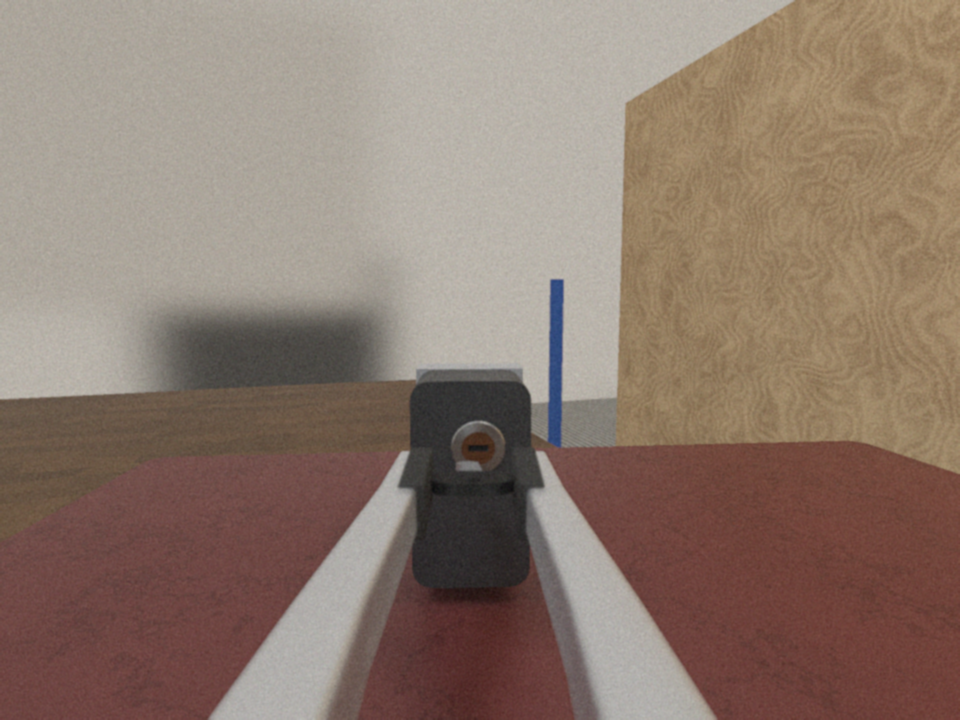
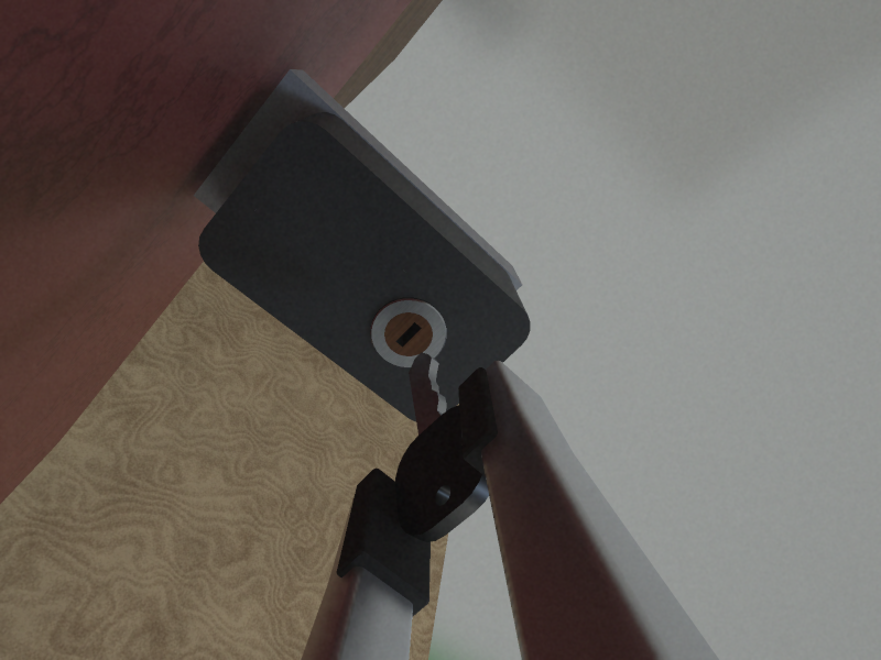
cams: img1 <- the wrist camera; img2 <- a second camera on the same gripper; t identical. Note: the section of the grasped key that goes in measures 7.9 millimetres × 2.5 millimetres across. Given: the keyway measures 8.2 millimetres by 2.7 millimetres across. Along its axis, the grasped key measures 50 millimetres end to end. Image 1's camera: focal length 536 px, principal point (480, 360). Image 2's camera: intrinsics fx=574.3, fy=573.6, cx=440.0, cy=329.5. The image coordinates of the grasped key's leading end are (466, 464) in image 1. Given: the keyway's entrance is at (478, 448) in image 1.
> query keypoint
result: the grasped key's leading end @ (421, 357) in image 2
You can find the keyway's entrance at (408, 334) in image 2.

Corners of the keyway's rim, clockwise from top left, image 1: (468, 445), (488, 444), (488, 451), (468, 451)
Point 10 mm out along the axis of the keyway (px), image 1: (479, 455)
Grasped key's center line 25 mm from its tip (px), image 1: (470, 475)
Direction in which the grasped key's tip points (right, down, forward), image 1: [-0.07, 0.06, 1.00]
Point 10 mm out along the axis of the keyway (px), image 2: (408, 350)
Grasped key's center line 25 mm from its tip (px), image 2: (434, 424)
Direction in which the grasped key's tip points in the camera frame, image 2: [-0.14, -0.53, 0.83]
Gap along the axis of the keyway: 22.0 mm
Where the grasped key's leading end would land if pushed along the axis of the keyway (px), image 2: (420, 323)
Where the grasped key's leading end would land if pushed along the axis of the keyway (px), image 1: (465, 448)
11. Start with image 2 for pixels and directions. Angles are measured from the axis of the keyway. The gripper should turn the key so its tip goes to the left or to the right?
So the tip goes to the right.
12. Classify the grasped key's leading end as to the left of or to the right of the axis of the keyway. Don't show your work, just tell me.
Right
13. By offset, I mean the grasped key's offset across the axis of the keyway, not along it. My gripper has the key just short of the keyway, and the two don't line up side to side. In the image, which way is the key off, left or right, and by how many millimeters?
Right, 3.5 mm
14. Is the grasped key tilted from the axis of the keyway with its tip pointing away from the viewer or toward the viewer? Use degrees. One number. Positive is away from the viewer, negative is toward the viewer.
-8
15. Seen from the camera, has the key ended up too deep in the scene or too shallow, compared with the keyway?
Too shallow
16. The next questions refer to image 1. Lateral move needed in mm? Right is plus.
5.0 mm
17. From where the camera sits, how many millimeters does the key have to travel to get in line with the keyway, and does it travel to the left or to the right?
5.0 mm, to the right
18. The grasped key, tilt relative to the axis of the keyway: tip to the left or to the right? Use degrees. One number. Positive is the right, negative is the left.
-3
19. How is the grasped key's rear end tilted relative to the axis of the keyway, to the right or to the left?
Right
